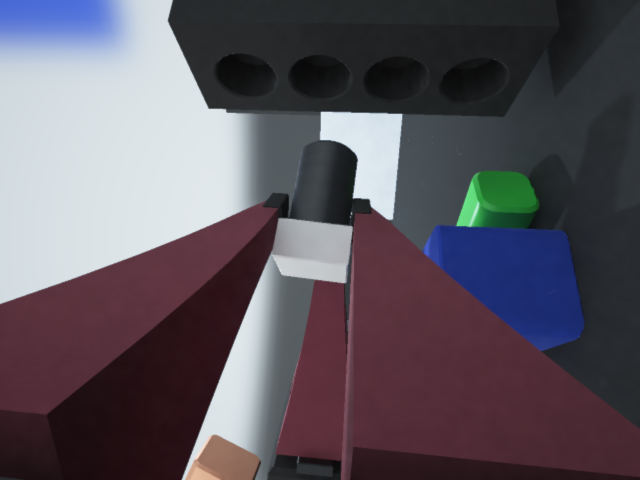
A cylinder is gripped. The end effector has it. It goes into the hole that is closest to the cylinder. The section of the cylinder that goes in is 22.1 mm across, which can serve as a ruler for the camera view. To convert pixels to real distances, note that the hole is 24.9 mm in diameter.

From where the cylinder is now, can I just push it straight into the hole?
No. Swing the cylinder's rear end 4° right, pivoting on its leading end. Move the cylinder 5.9 mm left and 2.8 mm toward the camera. Then push it straight in.
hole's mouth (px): [320, 79]
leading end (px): [330, 153]
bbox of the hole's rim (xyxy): [290, 56, 350, 99]
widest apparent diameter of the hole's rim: 61 px
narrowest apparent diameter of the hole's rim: 43 px
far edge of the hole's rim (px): [319, 99]
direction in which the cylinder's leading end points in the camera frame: [0.14, -0.93, 0.33]
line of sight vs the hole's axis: 49°
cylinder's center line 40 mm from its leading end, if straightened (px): [323, 251]
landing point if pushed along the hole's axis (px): [334, 85]
